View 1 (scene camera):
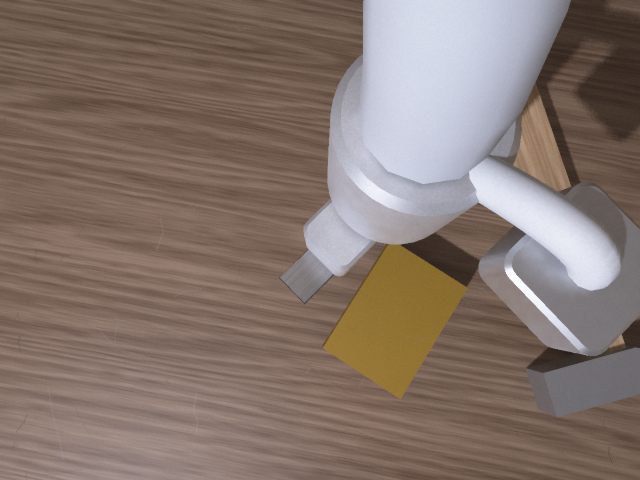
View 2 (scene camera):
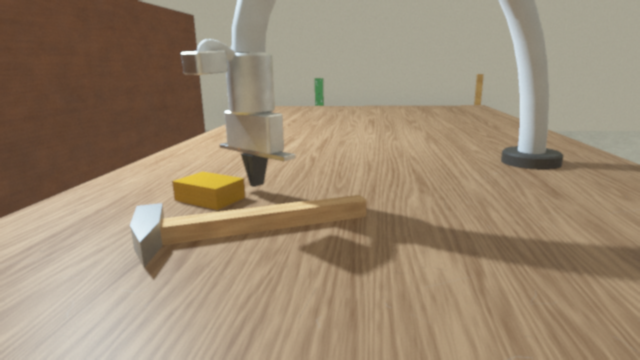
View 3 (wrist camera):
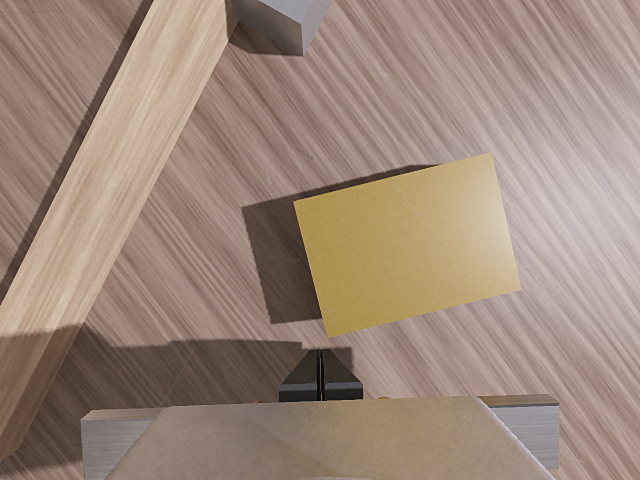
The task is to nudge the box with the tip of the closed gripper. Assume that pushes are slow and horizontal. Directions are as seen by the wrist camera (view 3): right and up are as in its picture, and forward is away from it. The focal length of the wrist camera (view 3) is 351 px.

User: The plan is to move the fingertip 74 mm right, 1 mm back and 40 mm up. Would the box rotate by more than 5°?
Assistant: Yes
